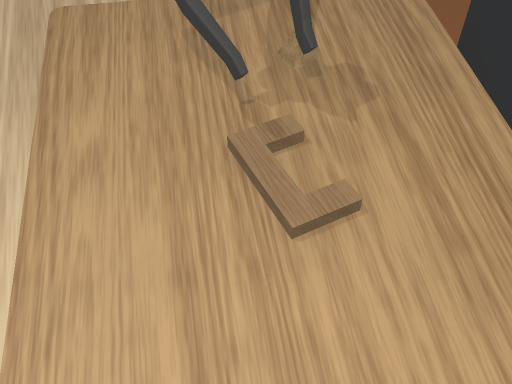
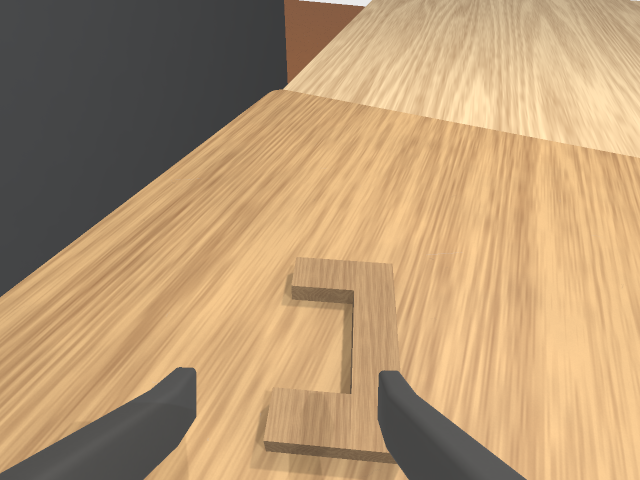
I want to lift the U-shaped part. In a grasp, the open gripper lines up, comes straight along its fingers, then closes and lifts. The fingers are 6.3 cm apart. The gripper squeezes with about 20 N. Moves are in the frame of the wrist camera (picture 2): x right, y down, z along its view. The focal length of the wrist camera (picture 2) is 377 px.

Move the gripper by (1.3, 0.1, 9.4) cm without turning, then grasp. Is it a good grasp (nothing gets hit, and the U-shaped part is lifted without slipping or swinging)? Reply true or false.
false

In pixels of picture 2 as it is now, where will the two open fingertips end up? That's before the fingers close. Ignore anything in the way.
(270, 330) and (376, 332)

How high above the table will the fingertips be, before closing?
1.0 cm
